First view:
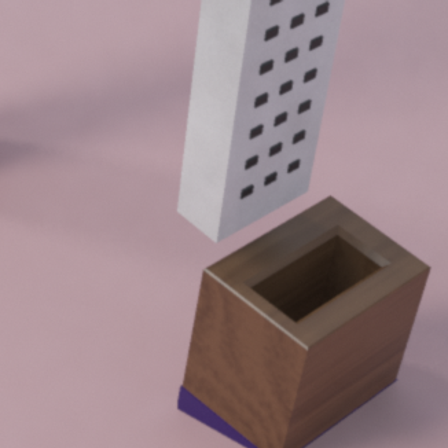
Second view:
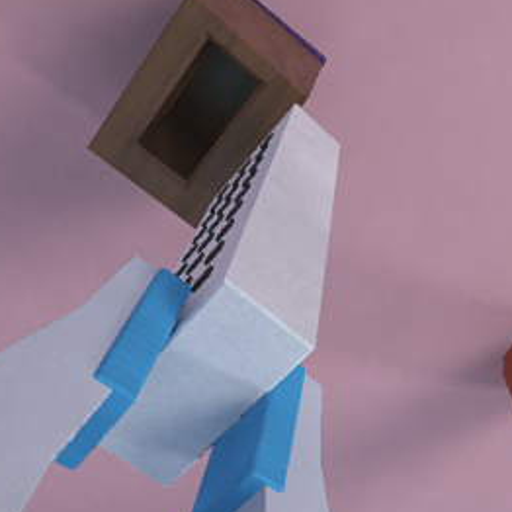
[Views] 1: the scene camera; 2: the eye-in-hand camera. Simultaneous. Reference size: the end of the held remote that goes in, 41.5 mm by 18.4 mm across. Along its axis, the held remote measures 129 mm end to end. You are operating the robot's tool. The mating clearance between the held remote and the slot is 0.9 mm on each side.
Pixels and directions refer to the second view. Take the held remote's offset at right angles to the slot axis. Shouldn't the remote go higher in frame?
Yes

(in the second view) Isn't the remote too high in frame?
No

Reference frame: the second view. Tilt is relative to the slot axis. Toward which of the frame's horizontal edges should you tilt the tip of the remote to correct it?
Toward the top edge

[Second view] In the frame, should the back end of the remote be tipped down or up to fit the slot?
down

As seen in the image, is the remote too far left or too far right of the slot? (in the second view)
Too far right

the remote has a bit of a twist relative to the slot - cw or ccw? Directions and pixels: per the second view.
cw

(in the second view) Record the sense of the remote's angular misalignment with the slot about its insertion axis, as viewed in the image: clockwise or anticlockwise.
clockwise

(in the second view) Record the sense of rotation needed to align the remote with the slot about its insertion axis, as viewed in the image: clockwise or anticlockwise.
anticlockwise

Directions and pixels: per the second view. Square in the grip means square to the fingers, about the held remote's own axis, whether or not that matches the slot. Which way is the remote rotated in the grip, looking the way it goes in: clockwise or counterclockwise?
clockwise

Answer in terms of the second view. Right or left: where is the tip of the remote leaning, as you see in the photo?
left

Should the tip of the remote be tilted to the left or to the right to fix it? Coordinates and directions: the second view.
The tip should be tilted to the right.
